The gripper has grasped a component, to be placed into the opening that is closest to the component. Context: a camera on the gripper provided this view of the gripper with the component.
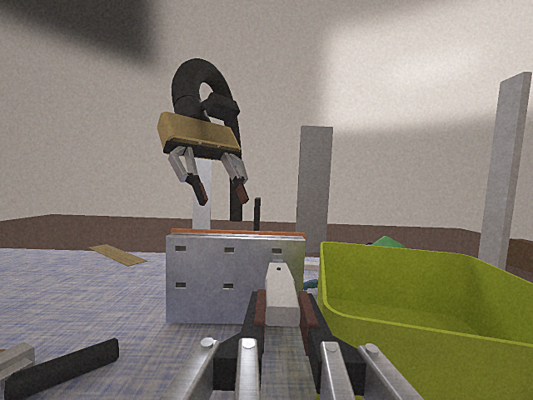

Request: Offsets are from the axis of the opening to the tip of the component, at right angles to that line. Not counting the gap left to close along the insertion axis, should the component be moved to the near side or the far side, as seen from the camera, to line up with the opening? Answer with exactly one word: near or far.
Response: near
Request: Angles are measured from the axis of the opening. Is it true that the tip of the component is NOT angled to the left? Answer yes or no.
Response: yes
